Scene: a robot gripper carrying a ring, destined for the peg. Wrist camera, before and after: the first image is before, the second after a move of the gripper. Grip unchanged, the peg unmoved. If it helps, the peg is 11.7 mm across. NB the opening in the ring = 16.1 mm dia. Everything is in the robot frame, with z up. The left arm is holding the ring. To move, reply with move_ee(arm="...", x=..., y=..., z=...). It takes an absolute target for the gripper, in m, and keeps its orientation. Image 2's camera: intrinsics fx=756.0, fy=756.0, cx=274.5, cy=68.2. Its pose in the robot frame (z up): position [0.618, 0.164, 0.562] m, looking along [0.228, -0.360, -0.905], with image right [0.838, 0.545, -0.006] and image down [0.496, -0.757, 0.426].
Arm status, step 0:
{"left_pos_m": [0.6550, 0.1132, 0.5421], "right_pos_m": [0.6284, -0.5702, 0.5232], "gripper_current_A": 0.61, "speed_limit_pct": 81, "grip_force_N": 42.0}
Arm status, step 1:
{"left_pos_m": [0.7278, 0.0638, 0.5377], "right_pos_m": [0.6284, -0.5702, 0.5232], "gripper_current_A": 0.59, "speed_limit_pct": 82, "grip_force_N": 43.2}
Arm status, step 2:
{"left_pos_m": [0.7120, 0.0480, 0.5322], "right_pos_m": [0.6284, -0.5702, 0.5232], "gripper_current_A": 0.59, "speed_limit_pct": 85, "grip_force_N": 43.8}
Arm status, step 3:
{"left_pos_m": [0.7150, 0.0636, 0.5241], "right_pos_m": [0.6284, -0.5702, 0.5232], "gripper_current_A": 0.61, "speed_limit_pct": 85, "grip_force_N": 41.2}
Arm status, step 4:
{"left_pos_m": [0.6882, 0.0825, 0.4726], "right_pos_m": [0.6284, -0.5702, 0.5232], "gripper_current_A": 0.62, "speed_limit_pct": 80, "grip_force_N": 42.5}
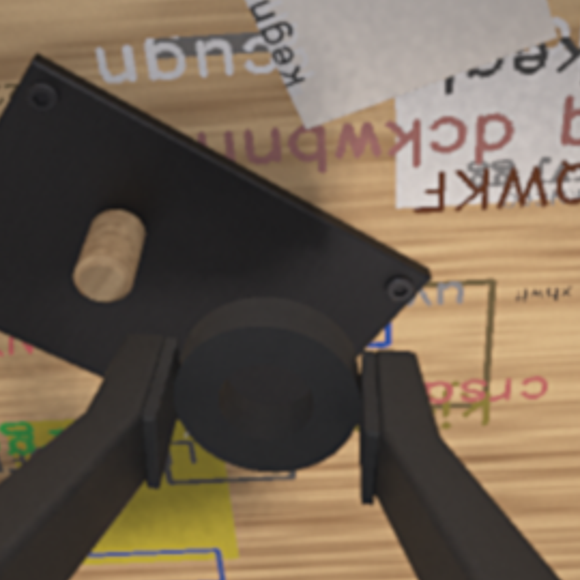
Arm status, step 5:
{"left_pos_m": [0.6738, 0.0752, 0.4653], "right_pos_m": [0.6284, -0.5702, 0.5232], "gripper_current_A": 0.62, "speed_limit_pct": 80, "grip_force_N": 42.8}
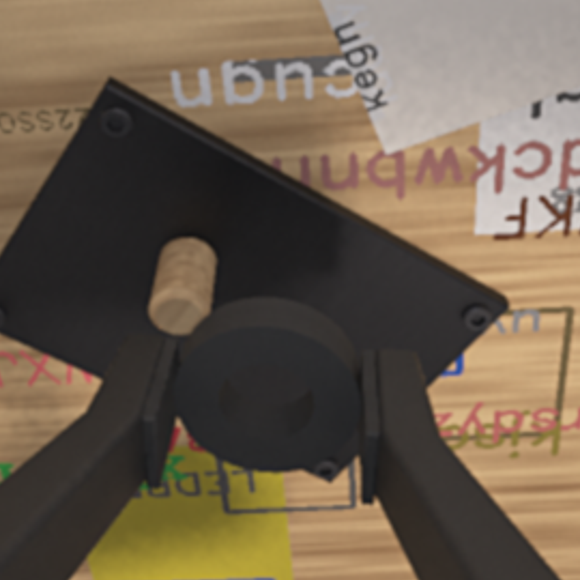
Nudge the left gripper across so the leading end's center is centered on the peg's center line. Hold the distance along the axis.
move_ee(arm="left", x=0.6586, y=0.0662, z=0.4653)

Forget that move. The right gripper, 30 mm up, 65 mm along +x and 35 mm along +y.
move_ee(arm="right", x=0.6934, y=-0.5352, z=0.5532)
